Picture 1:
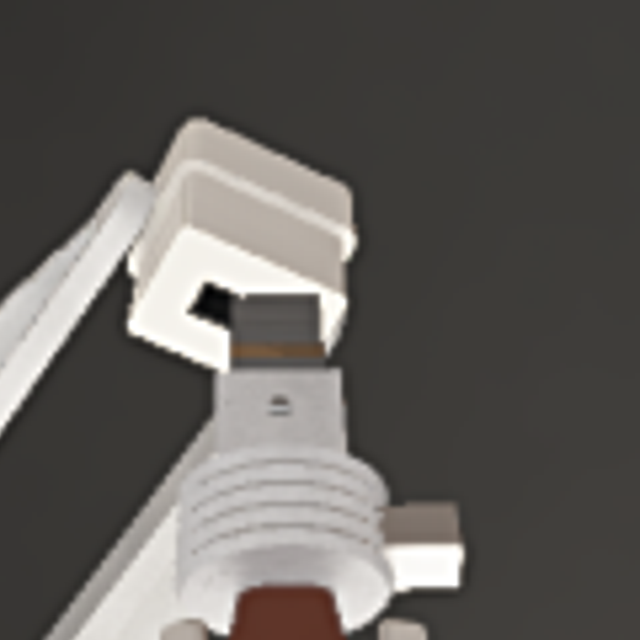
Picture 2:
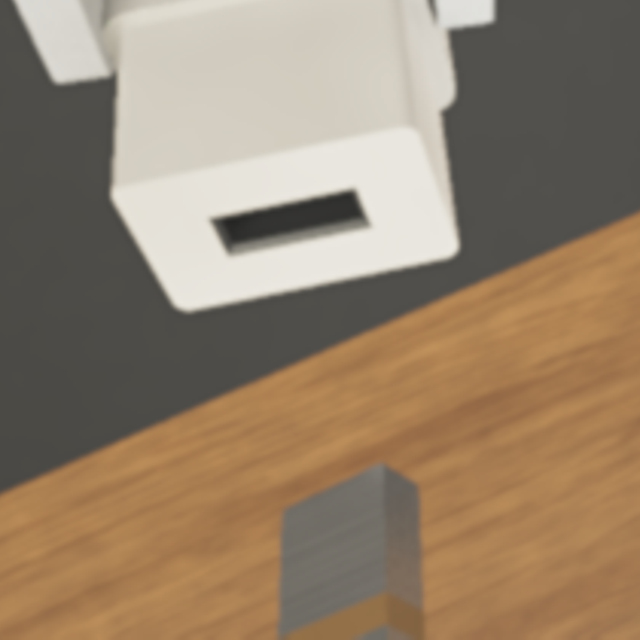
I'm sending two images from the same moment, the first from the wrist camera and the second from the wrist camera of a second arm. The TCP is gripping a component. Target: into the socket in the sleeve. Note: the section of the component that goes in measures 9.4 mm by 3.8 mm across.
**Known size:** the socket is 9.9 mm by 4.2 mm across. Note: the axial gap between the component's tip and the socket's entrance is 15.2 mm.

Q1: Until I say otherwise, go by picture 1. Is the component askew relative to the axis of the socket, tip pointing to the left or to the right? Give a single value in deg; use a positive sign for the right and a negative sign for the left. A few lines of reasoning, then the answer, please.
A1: Tip at (275, 307)
30 mm back along its center line: (282, 503)
If it were straight, that would be at (273, 484)
The difference has a component of 9.5 px to the right
At about 11.17 px/mm, that's 9.5 / 11.17 = 0.9 mm
Its tail end leans asin(0.9 / 30) = 2° that way, so its tip points to the left
Final answer: -2

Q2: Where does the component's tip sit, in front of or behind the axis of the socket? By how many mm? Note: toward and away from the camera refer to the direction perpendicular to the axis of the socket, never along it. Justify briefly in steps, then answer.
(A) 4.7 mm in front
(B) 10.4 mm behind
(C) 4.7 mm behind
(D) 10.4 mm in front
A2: Picture 1: tip at (275, 307), socket at (237, 314)
Picture 2: tip at (350, 495), socket at (291, 223)
Let g be the gap along the axis, d the offset away from picture 1's camera, and s the offset to the right in picture 1
s ≈ 4.3 mm
In picture 1 it looks -0.9 mm out along the axis: 0.53 g + 0.85 d - 0.02 s = -0.9
In picture 2 it looks 18.7 mm out along the axis: 0.82 g - 0.45 d + 0.36 s = 18.7
Solving: g = 15.2 mm, d = -10.4 mm
Final answer: D

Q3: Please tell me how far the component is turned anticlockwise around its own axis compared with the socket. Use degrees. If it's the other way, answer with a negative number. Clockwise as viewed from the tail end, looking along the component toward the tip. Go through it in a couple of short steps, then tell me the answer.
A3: Across its tip, its midline runs from (233, 308) to (317, 307)
Matched to the socket, that would run from (238, 292) to (312, 322)
So it's rolled about 28° anticlockwise
Final answer: 28

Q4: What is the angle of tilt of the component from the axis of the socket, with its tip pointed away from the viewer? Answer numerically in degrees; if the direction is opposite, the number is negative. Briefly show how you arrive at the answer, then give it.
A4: If it were straight, the component would be seen about 32° from end-on
It's seen about 36° from end-on
Its tail end leans 36 - 32 = 4° away from the viewer, so its tip points toward the viewer
Final answer: -4
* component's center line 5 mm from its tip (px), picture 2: (350, 566)
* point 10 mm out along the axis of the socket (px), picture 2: (296, 347)
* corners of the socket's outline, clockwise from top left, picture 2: (216, 220), (350, 192), (364, 225), (233, 252)
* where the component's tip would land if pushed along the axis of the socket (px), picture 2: (336, 303)
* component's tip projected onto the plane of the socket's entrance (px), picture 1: (276, 238)

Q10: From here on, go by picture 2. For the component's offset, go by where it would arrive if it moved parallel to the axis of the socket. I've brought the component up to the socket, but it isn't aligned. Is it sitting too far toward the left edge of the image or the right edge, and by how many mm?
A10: The right edge, 3.0 mm

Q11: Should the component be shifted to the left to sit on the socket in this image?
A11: Yes

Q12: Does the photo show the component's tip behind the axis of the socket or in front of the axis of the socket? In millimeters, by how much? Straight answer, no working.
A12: behind, 10.9 mm

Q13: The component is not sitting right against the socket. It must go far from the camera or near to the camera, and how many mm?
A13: Near to the camera, by 10.9 mm.
